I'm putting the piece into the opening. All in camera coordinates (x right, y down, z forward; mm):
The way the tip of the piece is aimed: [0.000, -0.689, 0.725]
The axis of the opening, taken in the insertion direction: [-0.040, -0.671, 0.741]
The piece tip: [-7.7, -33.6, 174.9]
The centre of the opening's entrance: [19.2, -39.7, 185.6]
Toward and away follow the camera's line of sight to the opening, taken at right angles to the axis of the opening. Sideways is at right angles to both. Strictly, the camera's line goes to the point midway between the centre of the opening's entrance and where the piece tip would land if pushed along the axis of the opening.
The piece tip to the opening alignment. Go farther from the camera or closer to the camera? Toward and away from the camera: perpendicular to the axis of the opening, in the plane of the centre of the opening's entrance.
farther

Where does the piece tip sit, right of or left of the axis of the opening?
left

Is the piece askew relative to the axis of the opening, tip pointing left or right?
right

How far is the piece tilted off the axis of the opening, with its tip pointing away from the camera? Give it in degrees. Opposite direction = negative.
-1
